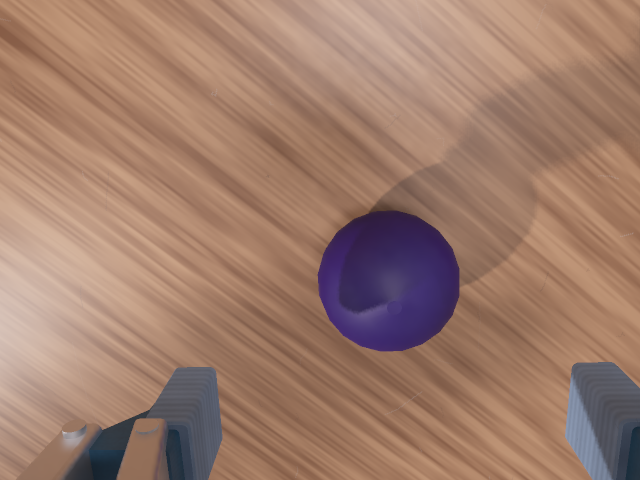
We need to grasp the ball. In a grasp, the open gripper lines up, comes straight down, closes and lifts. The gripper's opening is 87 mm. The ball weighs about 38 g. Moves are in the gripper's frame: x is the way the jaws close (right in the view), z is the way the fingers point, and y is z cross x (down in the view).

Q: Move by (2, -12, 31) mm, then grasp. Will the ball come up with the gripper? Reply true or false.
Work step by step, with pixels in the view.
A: Open fingertips: (246, 314) and (536, 309)
Their height above the table: 53 mm
Way in: clear.
Between the pads: nothing. They close 4 mm short of it.
Answer: false
